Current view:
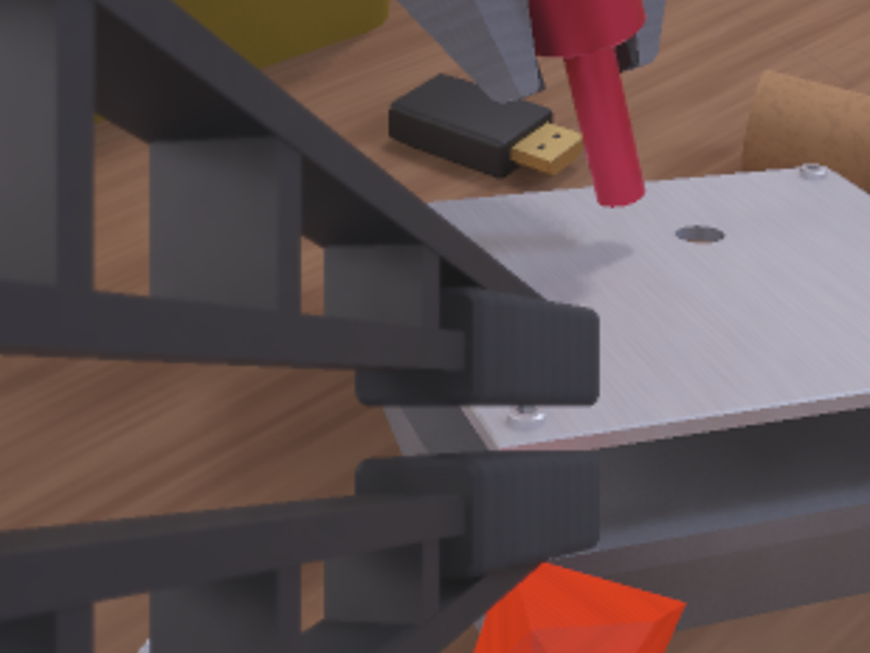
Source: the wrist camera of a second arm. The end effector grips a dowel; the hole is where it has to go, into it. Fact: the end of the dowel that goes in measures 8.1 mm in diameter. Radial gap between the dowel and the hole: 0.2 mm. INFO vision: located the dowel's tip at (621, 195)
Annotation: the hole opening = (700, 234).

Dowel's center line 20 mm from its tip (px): (595, 81)
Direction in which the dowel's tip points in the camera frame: [0.18, 0.81, 0.55]
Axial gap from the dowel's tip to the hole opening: 8.1 mm
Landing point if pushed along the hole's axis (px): (619, 242)
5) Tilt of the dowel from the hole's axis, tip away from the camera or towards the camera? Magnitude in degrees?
8° away
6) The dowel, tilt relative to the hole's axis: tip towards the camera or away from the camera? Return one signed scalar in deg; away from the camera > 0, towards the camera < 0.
8
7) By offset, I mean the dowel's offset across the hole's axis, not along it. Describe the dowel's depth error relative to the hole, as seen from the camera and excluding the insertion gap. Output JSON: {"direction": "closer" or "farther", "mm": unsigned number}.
{"direction": "closer", "mm": 5.4}
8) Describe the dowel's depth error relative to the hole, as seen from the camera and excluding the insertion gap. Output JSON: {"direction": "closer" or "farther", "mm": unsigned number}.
{"direction": "closer", "mm": 5.4}
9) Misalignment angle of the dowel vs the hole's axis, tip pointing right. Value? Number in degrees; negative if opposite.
13
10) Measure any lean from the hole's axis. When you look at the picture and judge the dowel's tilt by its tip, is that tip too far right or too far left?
The tip is too far right.
